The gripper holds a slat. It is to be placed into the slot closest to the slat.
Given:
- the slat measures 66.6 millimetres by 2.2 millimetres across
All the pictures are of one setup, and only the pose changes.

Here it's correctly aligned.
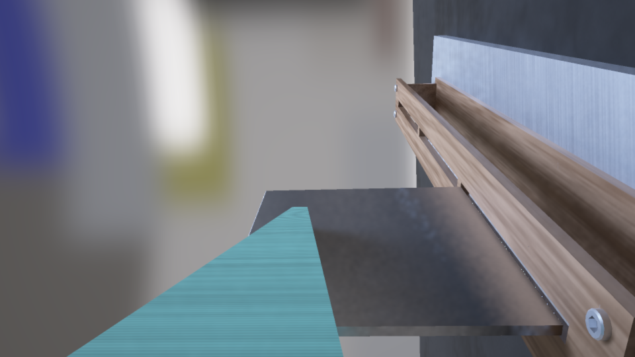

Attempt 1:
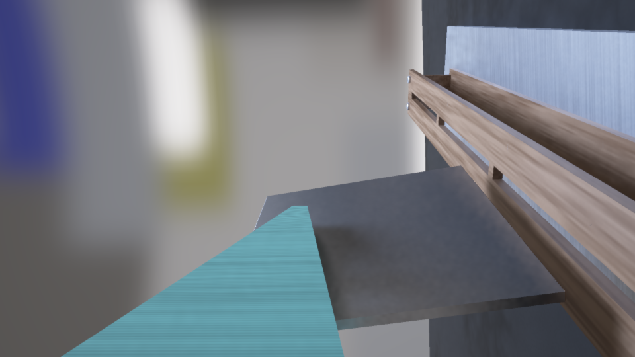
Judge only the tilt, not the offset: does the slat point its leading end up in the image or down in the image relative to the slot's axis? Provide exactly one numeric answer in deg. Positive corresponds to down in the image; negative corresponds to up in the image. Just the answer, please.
-8

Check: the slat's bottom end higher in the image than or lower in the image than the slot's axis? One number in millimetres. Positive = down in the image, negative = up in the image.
-2.2

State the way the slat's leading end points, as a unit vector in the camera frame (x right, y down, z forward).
[0.98, -0.16, -0.10]

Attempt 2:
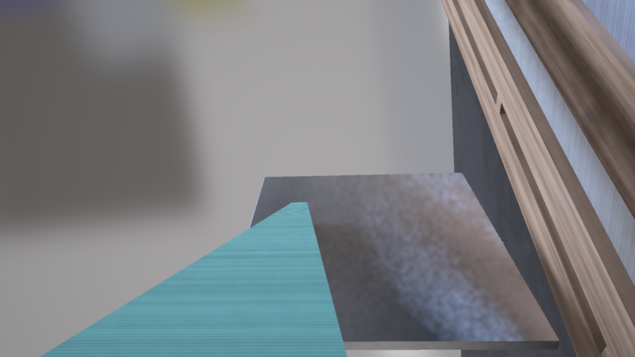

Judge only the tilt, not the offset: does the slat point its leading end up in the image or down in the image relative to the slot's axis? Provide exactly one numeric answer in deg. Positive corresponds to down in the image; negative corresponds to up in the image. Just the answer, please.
5

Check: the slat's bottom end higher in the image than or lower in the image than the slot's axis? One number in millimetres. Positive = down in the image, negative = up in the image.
7.4

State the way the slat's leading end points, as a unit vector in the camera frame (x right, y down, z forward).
[1.00, -0.02, -0.05]

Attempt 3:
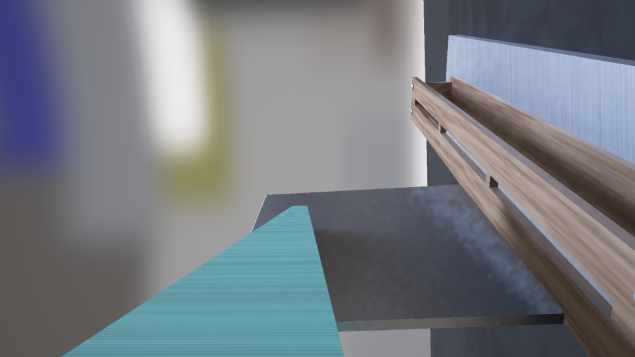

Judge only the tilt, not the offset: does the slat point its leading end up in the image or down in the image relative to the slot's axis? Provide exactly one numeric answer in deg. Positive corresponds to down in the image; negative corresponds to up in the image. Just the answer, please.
-2

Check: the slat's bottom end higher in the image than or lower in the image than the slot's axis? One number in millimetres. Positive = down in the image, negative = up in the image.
1.4

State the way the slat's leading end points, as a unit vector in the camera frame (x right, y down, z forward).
[1.00, -0.06, -0.06]

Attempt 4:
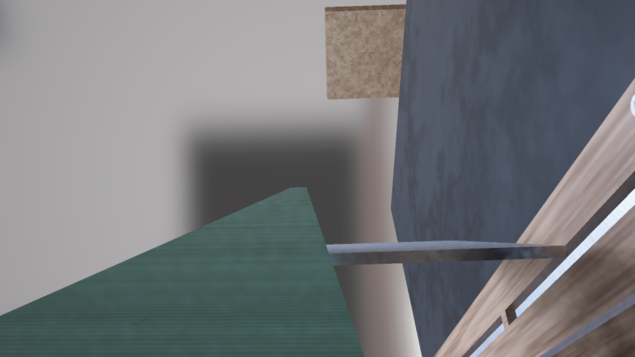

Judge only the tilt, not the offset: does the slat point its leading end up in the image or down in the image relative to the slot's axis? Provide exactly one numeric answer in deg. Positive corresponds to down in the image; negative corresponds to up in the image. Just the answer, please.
-1

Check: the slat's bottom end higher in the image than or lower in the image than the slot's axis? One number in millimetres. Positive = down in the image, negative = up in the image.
-5.4

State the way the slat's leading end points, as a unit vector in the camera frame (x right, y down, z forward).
[1.00, -0.03, 0.01]

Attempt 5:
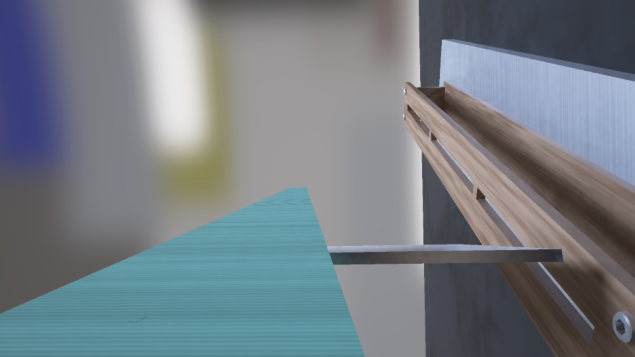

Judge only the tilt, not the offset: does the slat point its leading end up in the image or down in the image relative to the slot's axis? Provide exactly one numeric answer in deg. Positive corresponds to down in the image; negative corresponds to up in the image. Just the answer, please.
0

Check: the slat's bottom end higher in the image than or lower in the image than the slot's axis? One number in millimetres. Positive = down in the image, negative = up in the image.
1.5

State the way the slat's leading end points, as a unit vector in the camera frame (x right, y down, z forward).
[1.00, -0.02, -0.05]

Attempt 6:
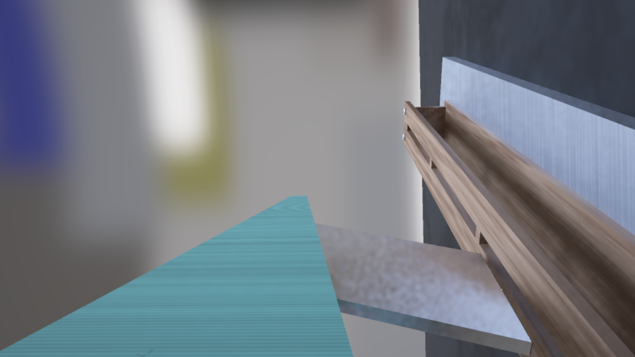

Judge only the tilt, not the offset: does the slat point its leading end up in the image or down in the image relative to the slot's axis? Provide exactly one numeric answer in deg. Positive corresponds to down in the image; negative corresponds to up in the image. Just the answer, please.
13

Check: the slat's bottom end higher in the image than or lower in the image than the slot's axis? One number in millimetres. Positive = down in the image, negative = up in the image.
-3.9

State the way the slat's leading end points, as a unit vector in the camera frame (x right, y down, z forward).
[0.96, 0.15, -0.24]

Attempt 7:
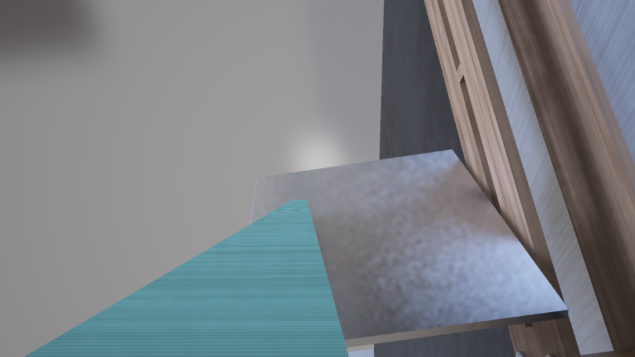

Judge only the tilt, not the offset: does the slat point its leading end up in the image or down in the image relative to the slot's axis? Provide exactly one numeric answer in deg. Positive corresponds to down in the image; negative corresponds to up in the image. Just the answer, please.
-1

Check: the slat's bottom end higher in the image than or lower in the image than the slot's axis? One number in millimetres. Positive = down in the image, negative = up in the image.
5.5

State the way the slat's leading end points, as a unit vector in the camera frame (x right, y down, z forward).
[0.99, -0.14, -0.02]
